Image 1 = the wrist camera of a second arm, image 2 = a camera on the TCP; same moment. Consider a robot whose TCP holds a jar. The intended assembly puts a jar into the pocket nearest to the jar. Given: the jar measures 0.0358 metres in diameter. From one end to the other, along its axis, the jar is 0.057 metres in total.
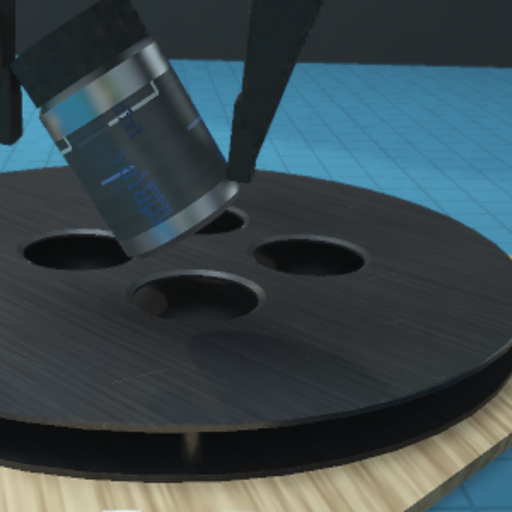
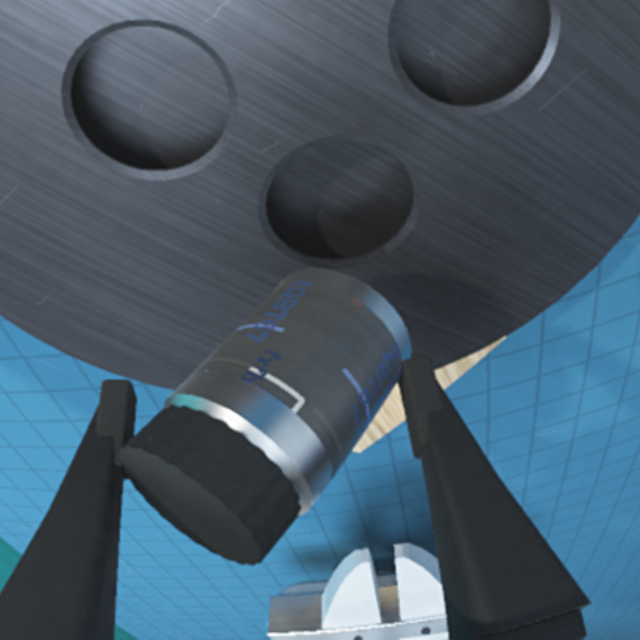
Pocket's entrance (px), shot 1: (196, 294)
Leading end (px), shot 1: (186, 225)
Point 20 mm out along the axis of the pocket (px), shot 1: (197, 229)
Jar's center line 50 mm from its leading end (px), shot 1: (82, 55)
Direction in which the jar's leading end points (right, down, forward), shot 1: [0.51, 0.79, 0.34]
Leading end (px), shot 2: (344, 324)
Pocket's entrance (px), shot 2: (340, 207)
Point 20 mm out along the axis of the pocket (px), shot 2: (348, 259)
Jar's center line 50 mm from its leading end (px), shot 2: (211, 483)
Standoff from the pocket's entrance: 2.57 cm
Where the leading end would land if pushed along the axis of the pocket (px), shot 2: (336, 253)
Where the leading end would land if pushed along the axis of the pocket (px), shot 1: (184, 313)
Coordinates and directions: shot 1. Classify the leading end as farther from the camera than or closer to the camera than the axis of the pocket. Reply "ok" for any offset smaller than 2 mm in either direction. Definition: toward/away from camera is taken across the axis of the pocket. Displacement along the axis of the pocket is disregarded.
Closer
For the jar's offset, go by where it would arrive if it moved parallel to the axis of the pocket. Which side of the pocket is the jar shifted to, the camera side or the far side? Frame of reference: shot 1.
The camera side, 15.0 mm.
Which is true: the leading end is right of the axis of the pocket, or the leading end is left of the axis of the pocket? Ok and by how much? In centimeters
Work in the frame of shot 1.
Left, 0.32 cm
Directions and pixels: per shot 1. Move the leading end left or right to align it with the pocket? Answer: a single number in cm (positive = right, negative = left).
+0.32
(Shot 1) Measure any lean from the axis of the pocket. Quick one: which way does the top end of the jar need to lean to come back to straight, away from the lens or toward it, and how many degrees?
Toward the lens, 6°
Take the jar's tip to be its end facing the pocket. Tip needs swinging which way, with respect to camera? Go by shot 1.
Away from the camera.
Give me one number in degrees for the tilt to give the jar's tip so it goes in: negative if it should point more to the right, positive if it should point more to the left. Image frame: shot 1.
+33°
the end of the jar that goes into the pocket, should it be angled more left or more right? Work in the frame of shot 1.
left
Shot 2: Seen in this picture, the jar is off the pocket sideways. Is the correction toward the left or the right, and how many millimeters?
Toward the right, 2.7 mm
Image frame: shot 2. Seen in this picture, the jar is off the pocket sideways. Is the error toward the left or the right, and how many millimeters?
Toward the left, 2.7 mm
